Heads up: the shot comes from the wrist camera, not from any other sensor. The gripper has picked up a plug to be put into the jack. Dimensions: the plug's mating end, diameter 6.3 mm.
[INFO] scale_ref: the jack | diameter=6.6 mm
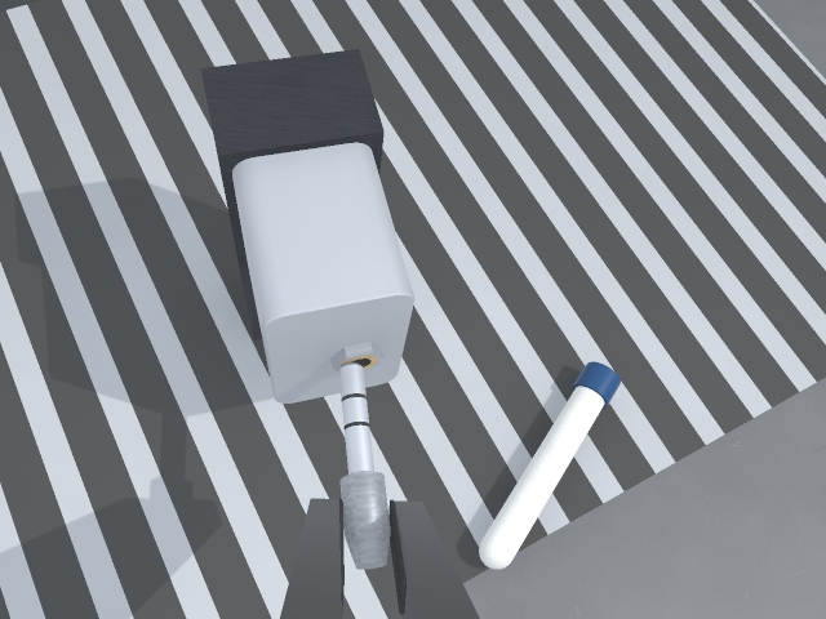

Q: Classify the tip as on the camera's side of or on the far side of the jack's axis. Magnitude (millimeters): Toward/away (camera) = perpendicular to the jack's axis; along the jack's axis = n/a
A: 1 mm to the camera's side
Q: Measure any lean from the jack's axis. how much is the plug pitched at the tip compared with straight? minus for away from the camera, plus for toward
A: -4°
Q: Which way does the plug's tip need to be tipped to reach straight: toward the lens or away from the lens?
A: Toward the lens, by 4°.
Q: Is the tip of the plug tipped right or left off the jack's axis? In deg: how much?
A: 7 degrees right
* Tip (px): [350, 366]
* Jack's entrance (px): [359, 363]
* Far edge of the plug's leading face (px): [351, 369]
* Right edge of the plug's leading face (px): [359, 365]
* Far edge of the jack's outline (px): [360, 368]
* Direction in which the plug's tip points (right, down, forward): [-0.13, -0.87, 0.47]
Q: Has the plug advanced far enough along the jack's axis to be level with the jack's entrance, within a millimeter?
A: Yes
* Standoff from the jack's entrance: 0 mm
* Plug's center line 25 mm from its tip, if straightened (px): [372, 458]
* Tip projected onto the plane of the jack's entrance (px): [350, 364]
